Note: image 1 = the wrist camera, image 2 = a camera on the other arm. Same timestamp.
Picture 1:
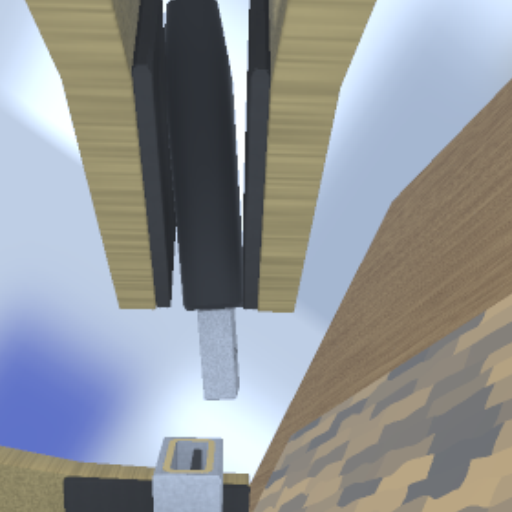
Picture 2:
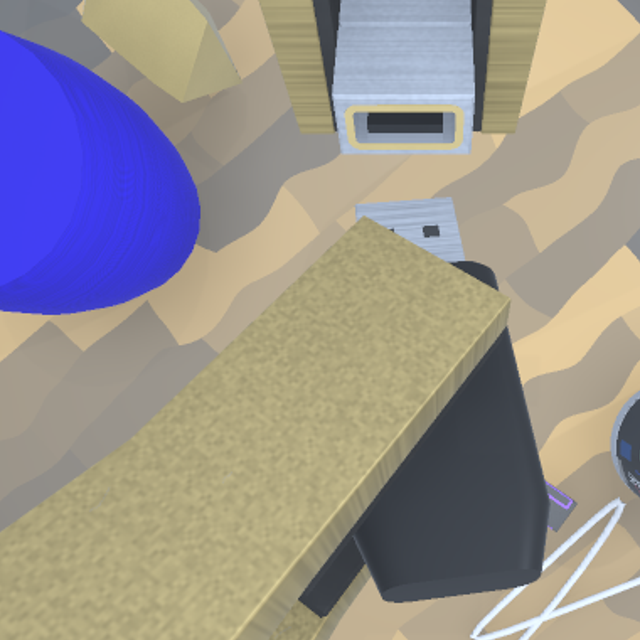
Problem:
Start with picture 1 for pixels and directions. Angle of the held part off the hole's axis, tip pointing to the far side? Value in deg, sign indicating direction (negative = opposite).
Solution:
-7.6
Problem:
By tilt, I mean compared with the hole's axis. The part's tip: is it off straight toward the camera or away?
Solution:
Toward, by 7.6°.
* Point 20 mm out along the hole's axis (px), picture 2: (402, 256)
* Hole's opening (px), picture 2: (404, 127)
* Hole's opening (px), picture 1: (190, 454)
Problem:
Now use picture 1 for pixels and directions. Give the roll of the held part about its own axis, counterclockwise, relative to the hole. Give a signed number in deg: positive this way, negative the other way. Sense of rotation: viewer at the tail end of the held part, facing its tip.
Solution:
-1.8
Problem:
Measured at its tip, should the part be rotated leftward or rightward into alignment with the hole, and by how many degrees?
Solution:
Leftward, 4.6°
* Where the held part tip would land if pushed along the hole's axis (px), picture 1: (222, 455)
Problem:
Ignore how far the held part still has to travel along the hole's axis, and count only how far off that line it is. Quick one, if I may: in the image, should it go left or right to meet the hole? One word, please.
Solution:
left
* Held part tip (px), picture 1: (222, 393)
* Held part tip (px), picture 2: (403, 212)
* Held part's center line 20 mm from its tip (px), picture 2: (424, 342)
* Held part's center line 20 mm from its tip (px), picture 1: (212, 245)
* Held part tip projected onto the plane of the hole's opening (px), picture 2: (404, 156)
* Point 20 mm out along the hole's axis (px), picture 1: (188, 318)
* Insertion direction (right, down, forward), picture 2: [-0.01, -0.88, 0.47]
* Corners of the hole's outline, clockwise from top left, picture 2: (352, 111), (455, 111), (454, 143), (356, 143)
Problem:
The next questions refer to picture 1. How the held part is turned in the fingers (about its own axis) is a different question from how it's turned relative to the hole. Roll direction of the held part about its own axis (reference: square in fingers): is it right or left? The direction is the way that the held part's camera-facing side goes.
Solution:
Left
